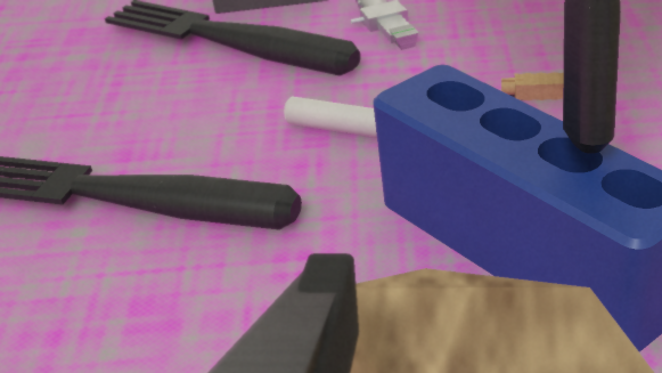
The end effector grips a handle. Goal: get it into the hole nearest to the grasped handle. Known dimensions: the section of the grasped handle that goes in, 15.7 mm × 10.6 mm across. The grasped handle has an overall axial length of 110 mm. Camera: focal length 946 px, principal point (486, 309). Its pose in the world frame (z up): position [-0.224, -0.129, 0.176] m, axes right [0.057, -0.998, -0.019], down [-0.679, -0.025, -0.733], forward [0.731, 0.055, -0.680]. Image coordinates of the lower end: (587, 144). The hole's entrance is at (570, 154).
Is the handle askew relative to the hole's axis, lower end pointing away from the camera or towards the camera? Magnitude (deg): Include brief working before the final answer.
Lower end at (587, 144)
30 mm back along its center line: (591, 33)
If it were straight, that would be at (594, 37)
The difference has a component of 4.6 px away from the camera
At about 1.96 px/mm, that's 4.6 / 1.96 = 2.3 mm
Its tail end leans asin(2.3 / 30) = 4° that way, so its lower end points towards the camera
Answer: Towards, 4 degrees
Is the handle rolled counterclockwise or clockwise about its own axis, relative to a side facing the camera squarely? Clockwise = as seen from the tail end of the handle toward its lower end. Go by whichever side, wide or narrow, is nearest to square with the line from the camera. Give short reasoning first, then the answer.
Across its lower end, its midline runs from (577, 147) to (598, 142)
Square to the camera, that would run from (575, 144) to (600, 145)
So it's rolled about 32° counterclockwise
Answer: Counterclockwise
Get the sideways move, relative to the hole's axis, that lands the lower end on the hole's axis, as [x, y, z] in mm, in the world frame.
[0.0, 4.5, 0.0]
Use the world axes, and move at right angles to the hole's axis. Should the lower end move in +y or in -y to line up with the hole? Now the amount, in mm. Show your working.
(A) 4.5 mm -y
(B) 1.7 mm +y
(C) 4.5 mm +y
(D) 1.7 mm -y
Move right ≈ -4.5 mm, along [-0.04, -1.00, 0.00]
Move away from the camera ≈ -0.2 mm, along [1.00, -0.04, 0.00]
y: -4.5 × -1.0 + -0.2 × -0.04 = 4.5 mm
Answer: C
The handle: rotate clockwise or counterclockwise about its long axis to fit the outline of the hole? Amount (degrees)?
Counterclockwise, 19 degrees
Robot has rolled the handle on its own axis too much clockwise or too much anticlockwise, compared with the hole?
clockwise
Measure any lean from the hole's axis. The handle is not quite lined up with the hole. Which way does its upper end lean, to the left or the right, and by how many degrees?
To the left, 2°
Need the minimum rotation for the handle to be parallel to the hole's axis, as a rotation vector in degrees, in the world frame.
[1, -5, 0]
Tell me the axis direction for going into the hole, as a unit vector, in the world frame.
[0.00, 0.00, -1.00]
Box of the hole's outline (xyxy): [537, 137, 602, 172]
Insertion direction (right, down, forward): [0.02, 0.73, 0.68]
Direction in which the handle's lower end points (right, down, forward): [0.04, 0.79, 0.62]
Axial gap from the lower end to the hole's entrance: 3.1 mm
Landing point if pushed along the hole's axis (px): (587, 154)
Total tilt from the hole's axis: 5 degrees
